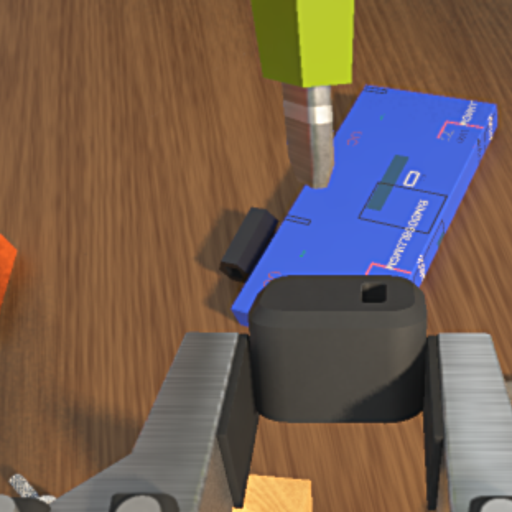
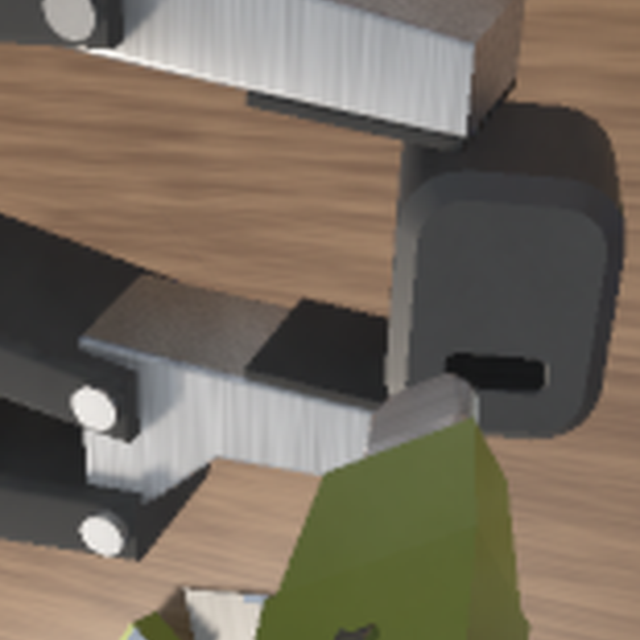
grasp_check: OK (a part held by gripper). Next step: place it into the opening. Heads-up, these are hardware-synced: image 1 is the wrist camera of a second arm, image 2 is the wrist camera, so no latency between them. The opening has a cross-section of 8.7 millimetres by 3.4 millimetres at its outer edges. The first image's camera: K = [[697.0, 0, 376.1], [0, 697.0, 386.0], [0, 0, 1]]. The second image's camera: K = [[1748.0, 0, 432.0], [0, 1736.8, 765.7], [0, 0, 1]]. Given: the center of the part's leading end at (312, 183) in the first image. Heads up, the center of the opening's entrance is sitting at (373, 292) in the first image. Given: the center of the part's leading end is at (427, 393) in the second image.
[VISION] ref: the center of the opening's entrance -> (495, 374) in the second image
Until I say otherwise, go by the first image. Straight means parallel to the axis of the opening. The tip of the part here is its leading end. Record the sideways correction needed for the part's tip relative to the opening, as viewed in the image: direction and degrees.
Left, 2°

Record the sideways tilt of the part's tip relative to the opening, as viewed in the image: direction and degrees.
Right, 2°

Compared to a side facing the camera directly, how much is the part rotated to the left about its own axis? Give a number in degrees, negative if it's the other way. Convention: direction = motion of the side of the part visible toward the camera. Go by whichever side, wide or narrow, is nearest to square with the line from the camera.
-24

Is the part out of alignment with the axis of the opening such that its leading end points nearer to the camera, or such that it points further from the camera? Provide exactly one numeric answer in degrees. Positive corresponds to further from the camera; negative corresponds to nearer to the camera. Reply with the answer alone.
3

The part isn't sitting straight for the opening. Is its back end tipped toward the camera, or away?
Toward

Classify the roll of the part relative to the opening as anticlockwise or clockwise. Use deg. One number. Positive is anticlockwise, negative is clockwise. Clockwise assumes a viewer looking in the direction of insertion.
30

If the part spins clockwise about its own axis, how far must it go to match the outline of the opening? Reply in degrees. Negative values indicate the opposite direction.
30

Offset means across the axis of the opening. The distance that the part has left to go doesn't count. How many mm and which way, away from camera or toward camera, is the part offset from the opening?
5.8 mm toward the camera.
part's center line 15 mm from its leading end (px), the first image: (303, 48)
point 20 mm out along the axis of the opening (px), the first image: (373, 143)
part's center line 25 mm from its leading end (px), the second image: (400, 586)
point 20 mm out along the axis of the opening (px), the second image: (499, 508)
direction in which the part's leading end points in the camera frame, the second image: [0.07, -0.67, 0.74]
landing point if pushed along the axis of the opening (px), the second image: (429, 290)
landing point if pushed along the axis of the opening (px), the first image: (317, 307)

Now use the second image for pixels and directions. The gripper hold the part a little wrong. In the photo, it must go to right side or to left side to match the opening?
Right side

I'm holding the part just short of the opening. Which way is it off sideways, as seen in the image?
Left.
